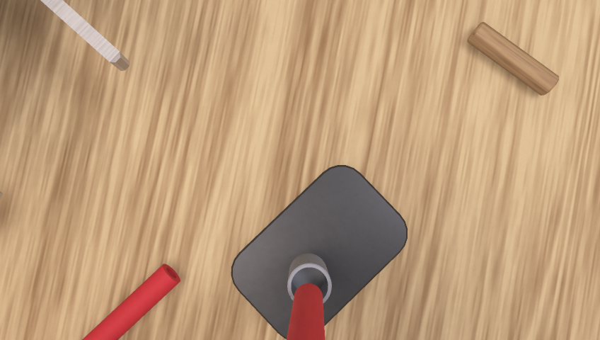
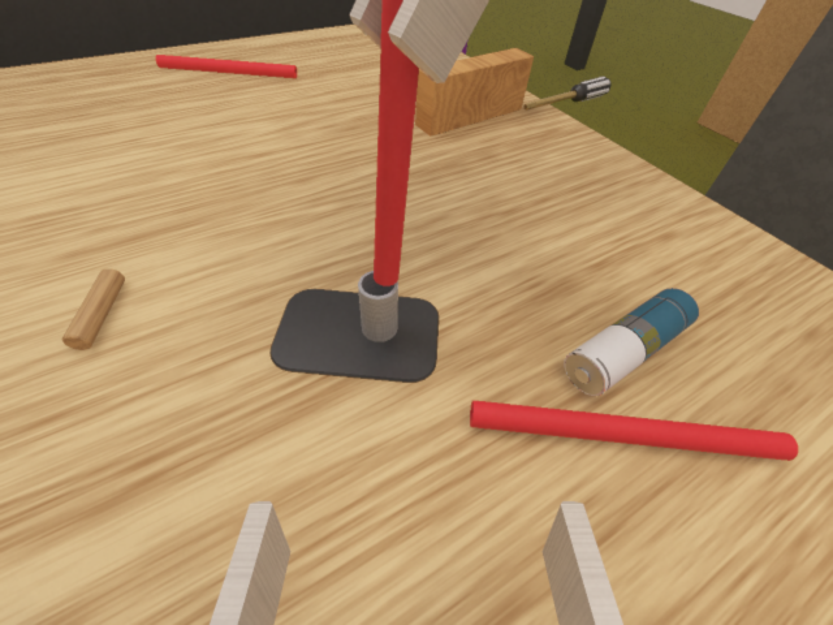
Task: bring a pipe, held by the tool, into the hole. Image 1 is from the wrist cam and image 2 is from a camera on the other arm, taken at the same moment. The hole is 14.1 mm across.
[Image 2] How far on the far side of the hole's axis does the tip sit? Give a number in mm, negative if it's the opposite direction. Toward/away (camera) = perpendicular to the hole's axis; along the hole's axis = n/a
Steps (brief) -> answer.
Tip at (386, 276), hole at (378, 283)
Gap along the axis ≈ 2.0 mm
Pushed straight in, it lands at (386, 280)
Its miss has a component of 3.5 px away from the camera
Scale that way ≈ 1.7 px/mm
Offset = 3.5 / 1.7 = 2.1 mm
Final answer: 2.1

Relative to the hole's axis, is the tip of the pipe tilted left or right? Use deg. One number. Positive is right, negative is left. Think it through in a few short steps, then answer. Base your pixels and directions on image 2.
Tip at (386, 276)
50 mm back along its center line: (393, 169)
If it were straight, that would be at (385, 168)
The difference has a component of 8.0 px right
At about 3.04 px/mm, that's 8.0 / 3.04 = 2.6 mm
Its tail end leans asin(2.6 / 50) = 3° that way, so its tip points left
Final answer: -3

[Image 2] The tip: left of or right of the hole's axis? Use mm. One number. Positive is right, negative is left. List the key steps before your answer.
Tip at (386, 276), hole at (378, 283)
Gap along the axis ≈ 2.0 mm
Pushed straight in, it lands at (386, 280)
Its miss has a component of 8.0 px right
Scale that way ≈ 2.37 px/mm
Offset = 8.0 / 2.37 = 3.4 mm
Final answer: 3.4
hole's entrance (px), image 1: (309, 286)
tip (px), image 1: (308, 297)
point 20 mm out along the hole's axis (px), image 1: (310, 297)
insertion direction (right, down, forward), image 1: [0.00, 0.05, 1.00]
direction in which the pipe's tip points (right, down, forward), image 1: [0.04, 0.01, 1.00]
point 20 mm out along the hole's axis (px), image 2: (377, 247)
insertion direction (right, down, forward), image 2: [-0.05, 0.65, 0.76]
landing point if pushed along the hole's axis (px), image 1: (308, 296)

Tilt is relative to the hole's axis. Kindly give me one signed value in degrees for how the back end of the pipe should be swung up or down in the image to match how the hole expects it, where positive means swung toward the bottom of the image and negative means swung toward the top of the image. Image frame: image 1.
-2°
